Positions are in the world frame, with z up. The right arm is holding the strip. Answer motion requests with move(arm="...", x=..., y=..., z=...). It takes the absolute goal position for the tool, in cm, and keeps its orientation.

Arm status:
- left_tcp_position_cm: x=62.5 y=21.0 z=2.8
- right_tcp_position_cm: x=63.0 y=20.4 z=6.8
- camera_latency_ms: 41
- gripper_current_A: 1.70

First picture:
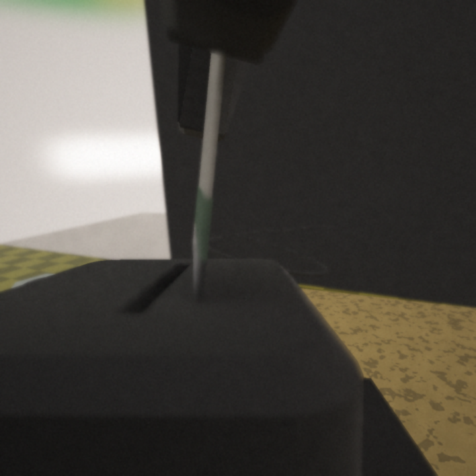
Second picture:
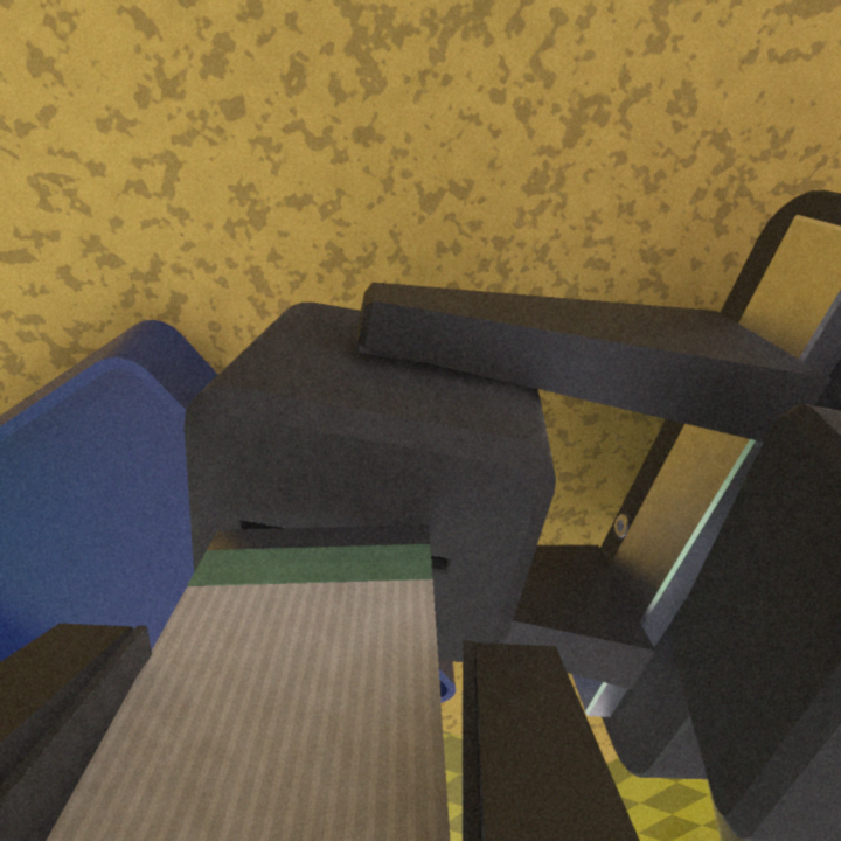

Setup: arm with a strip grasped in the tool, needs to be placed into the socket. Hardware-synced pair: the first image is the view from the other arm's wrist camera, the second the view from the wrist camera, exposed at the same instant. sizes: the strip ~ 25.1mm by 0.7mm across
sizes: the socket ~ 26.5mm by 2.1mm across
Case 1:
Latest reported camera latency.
41 ms
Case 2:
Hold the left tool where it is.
move(arm="left", x=62.5, y=21.0, z=2.8)
